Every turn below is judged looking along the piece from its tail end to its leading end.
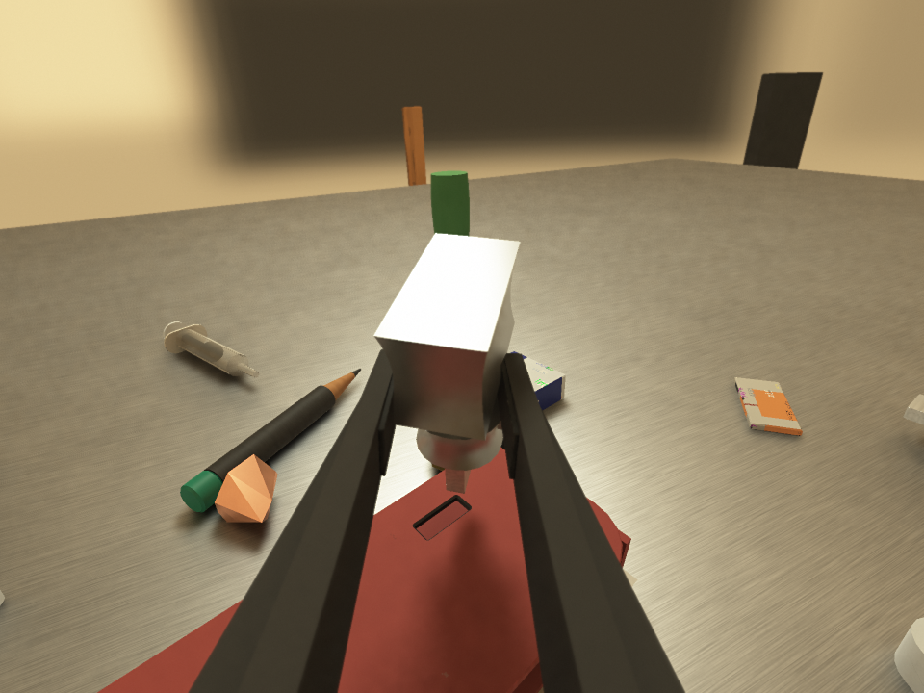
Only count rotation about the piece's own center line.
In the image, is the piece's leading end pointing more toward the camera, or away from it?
away
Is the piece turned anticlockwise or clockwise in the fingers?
clockwise
